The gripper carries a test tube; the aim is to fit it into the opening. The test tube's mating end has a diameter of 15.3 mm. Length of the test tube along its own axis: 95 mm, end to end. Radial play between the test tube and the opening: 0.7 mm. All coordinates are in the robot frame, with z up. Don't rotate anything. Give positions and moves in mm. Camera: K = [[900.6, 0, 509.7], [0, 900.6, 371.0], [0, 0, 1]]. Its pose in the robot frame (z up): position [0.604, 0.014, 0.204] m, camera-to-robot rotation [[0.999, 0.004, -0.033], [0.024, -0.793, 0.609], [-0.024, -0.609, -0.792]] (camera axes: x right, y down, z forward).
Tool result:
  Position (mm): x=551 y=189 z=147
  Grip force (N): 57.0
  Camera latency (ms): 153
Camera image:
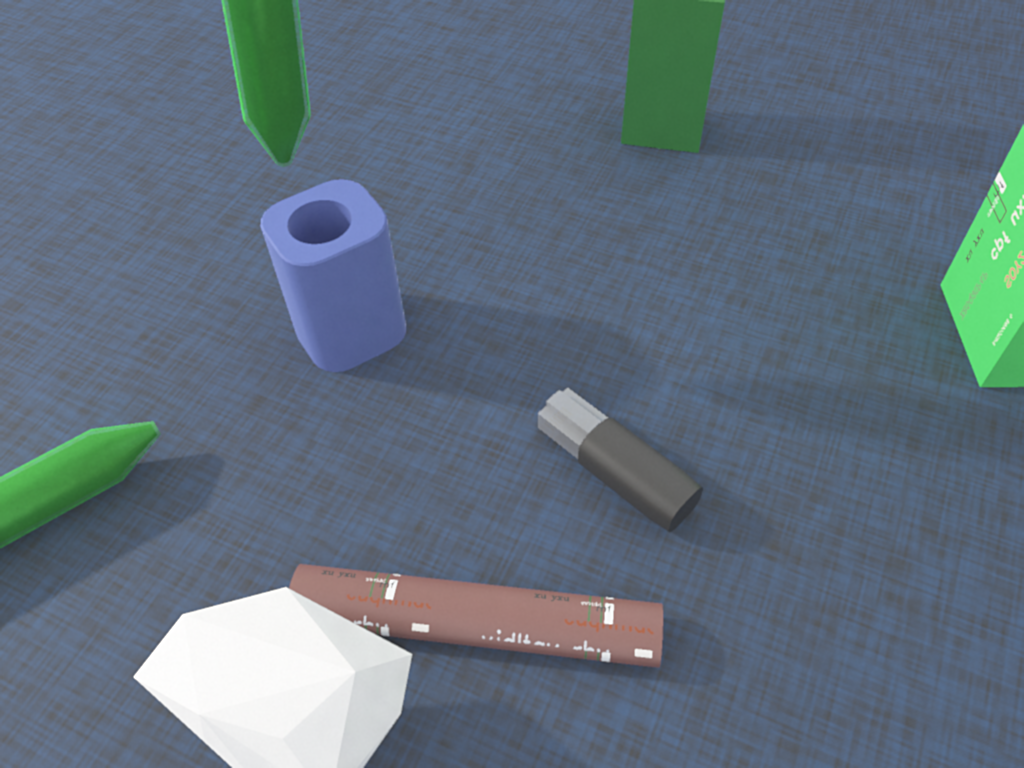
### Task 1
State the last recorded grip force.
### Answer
57.0 N
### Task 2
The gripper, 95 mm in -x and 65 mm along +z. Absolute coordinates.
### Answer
x=456 y=189 z=212
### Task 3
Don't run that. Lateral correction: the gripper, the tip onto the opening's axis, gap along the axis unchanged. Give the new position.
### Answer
x=556 y=187 z=147
